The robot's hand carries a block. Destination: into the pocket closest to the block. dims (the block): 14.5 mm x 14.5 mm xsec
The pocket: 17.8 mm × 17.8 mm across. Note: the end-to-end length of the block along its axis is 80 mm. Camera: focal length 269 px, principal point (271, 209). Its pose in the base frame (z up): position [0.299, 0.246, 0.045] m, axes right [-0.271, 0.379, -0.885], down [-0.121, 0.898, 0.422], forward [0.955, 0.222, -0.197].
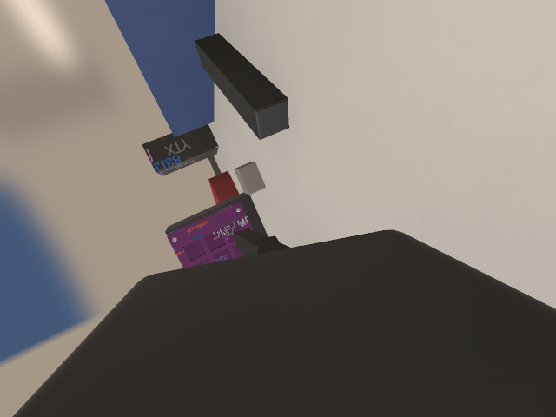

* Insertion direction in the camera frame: [-0.27, -0.12, 0.95]
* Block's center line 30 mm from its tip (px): (255, 245)
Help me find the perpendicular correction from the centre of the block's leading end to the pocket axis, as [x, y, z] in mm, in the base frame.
[0.0, 2.0, 2.1]
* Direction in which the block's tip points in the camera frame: [-0.44, -0.10, 0.89]
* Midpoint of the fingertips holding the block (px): (270, 253)
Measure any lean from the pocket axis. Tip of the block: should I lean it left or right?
Right.
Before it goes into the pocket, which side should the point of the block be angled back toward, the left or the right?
It should be angled back toward the right.
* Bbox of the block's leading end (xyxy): [233, 229, 250, 246]
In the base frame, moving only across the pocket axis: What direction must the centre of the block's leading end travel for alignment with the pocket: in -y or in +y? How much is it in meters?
+y, 0.0020 m
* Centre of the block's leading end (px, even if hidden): (242, 237)
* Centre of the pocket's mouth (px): (234, 231)
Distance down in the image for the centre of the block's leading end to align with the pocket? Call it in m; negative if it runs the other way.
+0.0026
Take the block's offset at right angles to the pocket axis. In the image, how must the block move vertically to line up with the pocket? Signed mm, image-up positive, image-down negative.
-2.6 mm
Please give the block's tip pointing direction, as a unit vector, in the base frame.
[0.98, -0.06, 0.17]
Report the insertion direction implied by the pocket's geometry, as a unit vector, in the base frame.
[1.00, 0.00, 0.00]
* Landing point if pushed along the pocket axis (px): (235, 228)
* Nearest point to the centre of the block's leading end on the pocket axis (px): (240, 240)
